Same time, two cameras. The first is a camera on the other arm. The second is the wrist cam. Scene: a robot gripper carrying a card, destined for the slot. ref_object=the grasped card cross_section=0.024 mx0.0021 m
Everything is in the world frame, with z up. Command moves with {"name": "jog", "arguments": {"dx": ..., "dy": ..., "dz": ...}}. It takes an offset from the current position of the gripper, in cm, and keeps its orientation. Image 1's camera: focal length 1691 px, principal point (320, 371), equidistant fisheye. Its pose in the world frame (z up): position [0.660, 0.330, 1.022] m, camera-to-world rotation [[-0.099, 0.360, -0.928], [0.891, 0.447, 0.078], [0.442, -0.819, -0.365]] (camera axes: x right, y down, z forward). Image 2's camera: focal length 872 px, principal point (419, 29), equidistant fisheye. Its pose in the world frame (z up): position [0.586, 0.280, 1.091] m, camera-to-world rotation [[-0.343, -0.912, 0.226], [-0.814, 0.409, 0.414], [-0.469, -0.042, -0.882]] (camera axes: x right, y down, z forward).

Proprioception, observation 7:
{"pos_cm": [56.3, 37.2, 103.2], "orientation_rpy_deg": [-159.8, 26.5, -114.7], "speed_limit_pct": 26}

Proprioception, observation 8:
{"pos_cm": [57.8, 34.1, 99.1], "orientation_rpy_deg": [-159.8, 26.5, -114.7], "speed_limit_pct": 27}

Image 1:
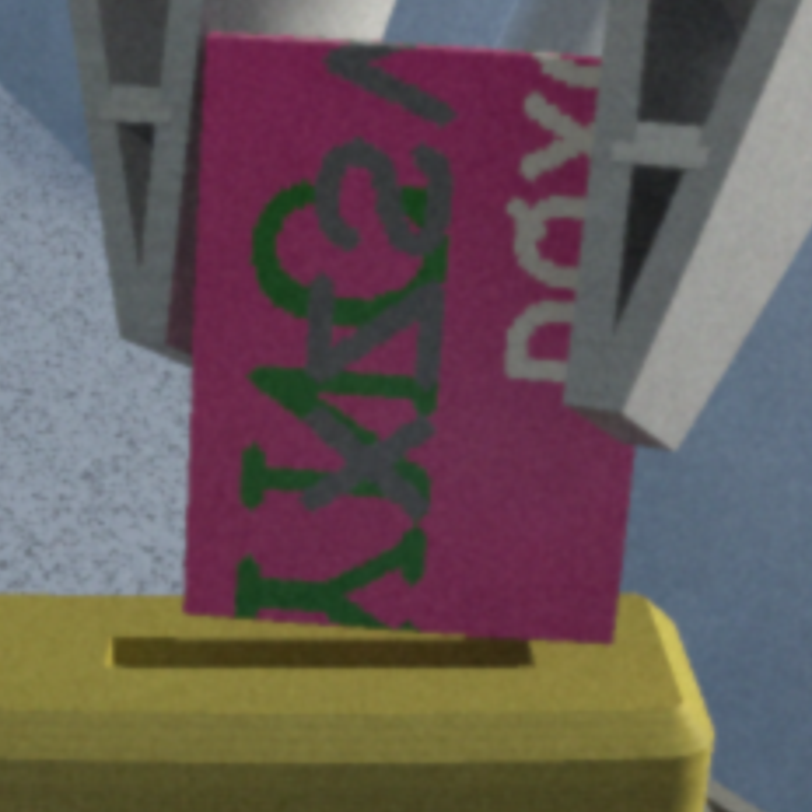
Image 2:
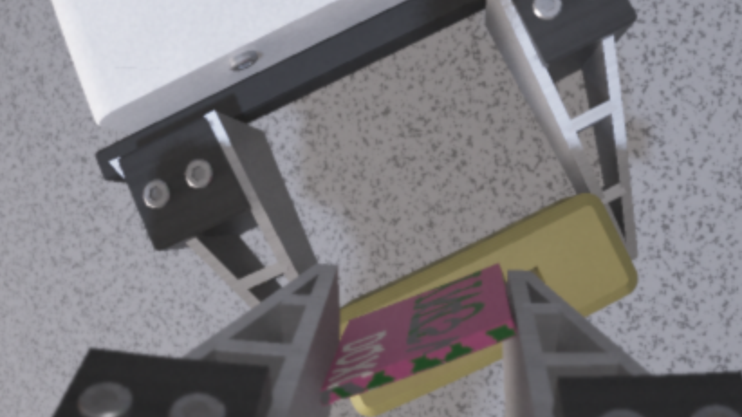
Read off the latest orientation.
[-159.8, 26.5, -114.7]

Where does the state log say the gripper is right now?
[57.8, 34.1, 99.1]
